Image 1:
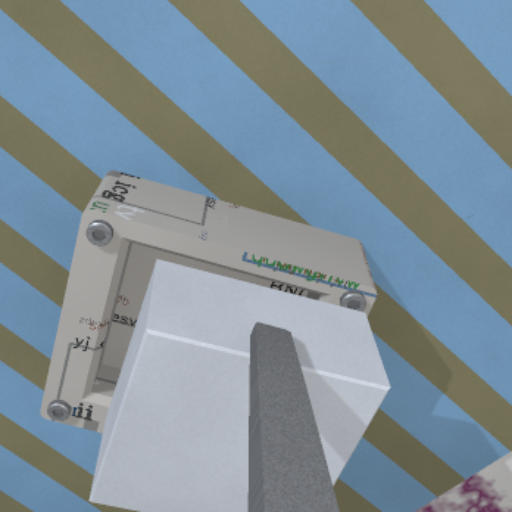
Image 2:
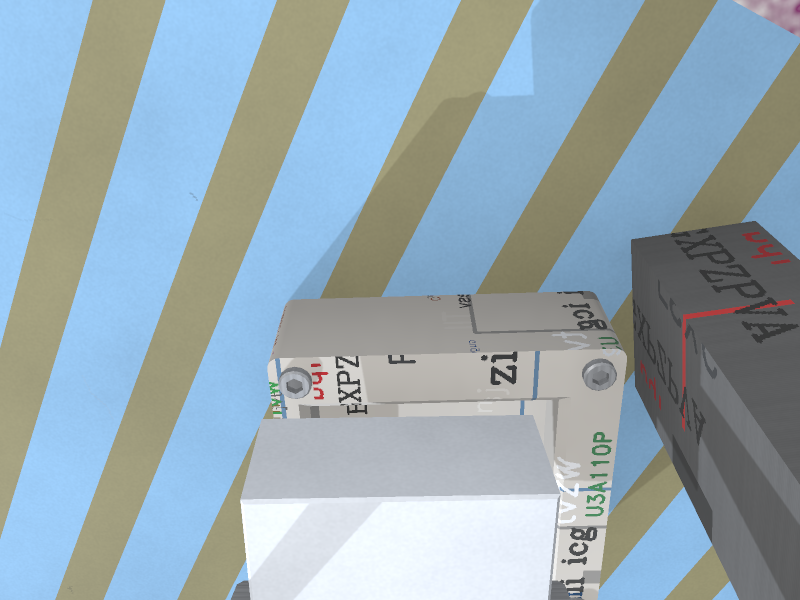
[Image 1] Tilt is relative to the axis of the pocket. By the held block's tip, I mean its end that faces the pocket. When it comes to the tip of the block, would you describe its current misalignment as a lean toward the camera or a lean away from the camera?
Toward

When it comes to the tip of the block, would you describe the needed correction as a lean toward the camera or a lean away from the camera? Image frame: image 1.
Away

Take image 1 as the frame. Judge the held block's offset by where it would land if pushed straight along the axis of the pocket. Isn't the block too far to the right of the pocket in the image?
Yes

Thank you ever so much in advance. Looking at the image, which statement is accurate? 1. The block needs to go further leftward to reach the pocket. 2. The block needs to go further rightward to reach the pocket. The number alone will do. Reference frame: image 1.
1

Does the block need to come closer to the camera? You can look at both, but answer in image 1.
No.

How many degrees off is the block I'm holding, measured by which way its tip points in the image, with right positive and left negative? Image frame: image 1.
-4°

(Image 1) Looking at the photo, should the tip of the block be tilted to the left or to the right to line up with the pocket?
To the right.

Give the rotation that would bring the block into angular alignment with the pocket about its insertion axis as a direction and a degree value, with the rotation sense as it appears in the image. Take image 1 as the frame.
anticlockwise 2 deg

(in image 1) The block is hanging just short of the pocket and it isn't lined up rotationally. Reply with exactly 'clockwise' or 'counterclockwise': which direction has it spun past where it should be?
clockwise

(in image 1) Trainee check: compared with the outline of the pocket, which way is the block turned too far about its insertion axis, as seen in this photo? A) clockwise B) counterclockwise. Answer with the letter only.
A
